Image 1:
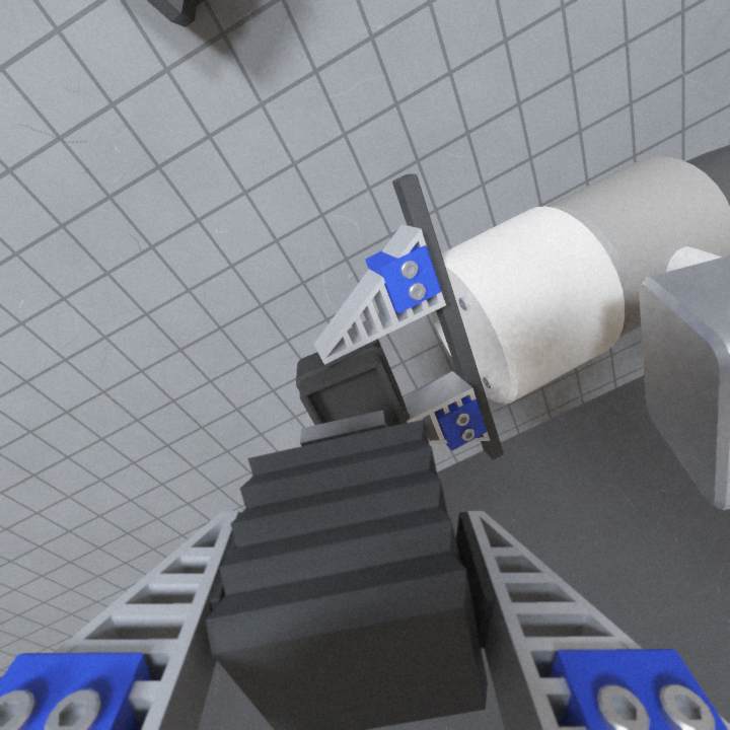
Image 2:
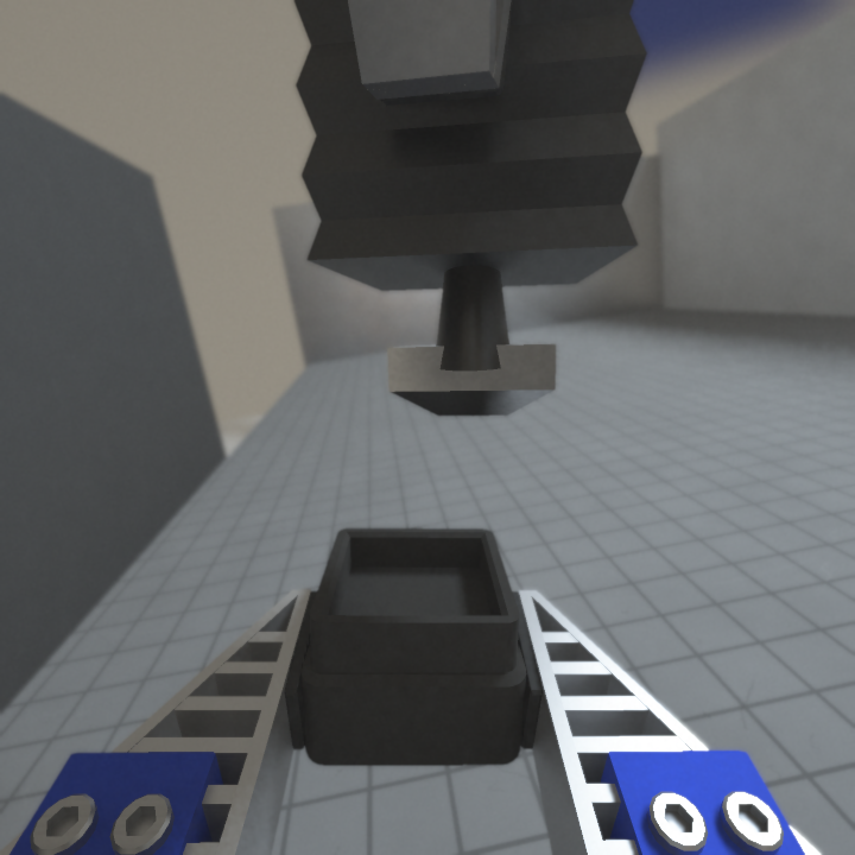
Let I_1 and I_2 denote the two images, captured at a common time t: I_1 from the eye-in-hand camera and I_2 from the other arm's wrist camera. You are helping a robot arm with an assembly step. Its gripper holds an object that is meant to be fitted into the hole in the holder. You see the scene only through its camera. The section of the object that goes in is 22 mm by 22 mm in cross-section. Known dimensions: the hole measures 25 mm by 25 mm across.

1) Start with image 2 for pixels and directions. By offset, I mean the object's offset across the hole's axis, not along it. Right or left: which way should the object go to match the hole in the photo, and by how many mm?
Left, 8.7 mm
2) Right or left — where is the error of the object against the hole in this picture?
Right
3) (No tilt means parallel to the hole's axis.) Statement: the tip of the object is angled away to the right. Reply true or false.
true
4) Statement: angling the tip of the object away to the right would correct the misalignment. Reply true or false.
false
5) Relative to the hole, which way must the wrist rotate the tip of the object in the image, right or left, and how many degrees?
Left, 2.4 degrees
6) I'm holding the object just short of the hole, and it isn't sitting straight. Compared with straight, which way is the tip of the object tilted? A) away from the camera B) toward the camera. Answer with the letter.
B
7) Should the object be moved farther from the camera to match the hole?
No
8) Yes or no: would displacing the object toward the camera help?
Yes
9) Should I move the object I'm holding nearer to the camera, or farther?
I should move it nearer.
